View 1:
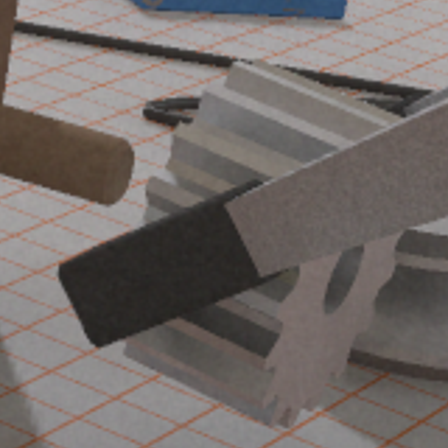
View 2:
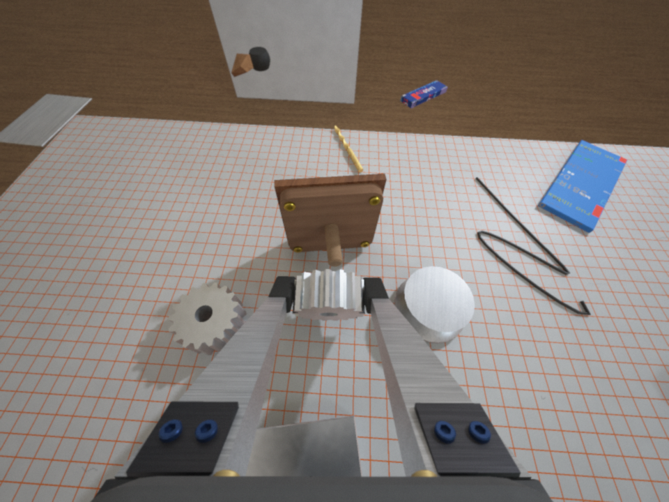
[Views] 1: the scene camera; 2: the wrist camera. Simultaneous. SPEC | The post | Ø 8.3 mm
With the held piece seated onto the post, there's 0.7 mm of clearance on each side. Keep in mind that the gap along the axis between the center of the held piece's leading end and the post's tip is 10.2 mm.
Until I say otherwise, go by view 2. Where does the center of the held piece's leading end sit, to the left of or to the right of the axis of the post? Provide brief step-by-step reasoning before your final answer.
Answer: Leading end at [329, 281], post at [335, 264]
Gap along the axis ≈ 10.2 mm
Pushed straight on, it lands at [327, 264]
Its miss has a component of 8.0 px to the left
Scale that way ≈ 1.76 px/mm
Offset = 8.0 / 1.76 = 4.5 mm
Answer: Left
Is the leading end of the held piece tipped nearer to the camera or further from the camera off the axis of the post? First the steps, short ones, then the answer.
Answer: Leading end at [329, 281]
10 mm back along its center line: [329, 299]
If it were straight, that would be at [331, 298]
The difference has a component of 0.7 px further from the camera
At about 0.67 px/mm, that's 0.7 / 0.67 = 1.0 mm
Its back end leans asin(1.0 / 10) = 6° that way, so its leading end points nearer to the camera
Answer: Nearer
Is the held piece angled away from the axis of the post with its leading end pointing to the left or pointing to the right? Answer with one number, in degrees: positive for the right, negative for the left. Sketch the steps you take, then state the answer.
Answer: Leading end at [329, 281]
10 mm back along its center line: [329, 299]
If it were straight, that would be at [331, 298]
The difference has a component of 2.1 px to the left
At about 1.88 px/mm, that's 2.1 / 1.88 = 1.1 mm
Its back end leans asin(1.1 / 10) = 6° that way, so its leading end points to the right
Answer: 6
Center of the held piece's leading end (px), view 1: [196, 208]
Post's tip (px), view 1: [124, 174]
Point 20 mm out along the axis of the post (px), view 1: [291, 223]
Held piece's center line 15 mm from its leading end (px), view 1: [317, 263]
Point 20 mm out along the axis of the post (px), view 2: [339, 297]
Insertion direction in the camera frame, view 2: [-0.10, -0.86, 0.51]
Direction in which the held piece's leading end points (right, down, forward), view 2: [0.01, -0.91, 0.41]
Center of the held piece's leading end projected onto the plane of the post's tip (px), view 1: [110, 183]
